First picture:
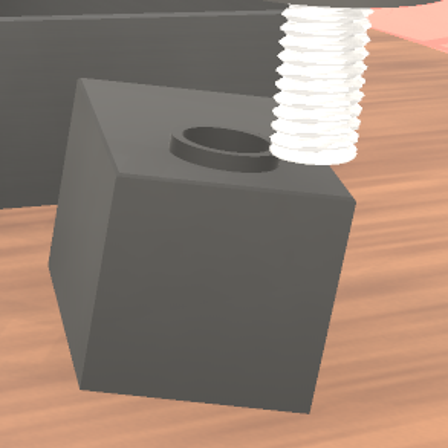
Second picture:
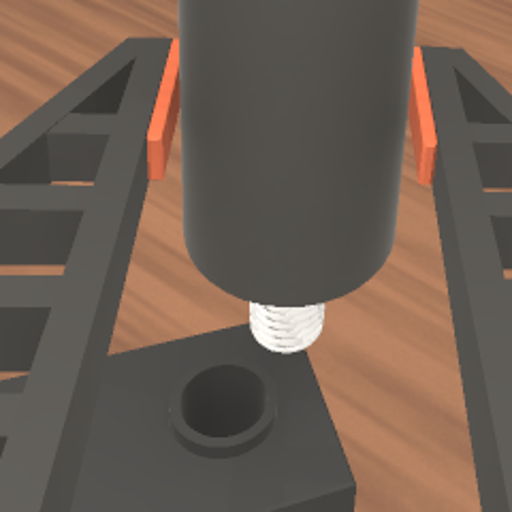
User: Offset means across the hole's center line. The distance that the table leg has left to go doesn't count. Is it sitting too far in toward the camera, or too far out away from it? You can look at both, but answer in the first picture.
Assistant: Too far in toward the camera
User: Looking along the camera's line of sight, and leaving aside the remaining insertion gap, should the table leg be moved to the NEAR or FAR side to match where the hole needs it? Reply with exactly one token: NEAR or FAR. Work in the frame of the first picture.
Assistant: FAR
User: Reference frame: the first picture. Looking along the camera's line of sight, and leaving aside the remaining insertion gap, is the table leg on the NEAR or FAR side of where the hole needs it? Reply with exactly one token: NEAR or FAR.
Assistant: NEAR
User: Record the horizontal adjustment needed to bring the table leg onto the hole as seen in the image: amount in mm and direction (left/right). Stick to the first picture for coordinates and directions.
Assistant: 9.9 mm left
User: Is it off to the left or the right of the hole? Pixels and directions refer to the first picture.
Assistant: right
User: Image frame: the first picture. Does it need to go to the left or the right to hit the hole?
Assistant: left
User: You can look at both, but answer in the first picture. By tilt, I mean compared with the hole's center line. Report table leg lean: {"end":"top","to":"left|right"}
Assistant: {"end":"top","to":"left"}
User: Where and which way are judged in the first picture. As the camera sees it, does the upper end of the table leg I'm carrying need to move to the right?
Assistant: Yes
